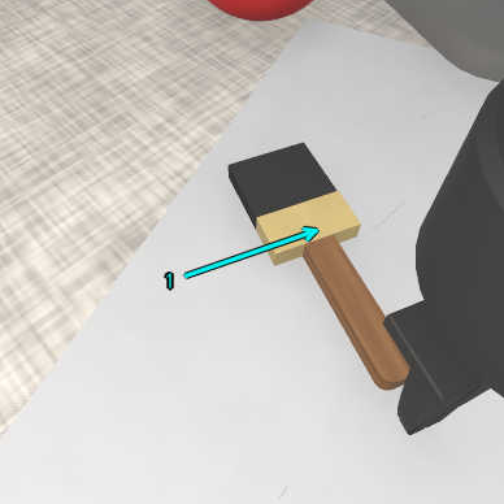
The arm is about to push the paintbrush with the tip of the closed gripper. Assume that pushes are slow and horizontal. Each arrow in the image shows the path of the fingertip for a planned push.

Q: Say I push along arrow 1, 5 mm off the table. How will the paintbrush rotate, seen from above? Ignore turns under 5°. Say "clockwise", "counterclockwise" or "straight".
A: straight
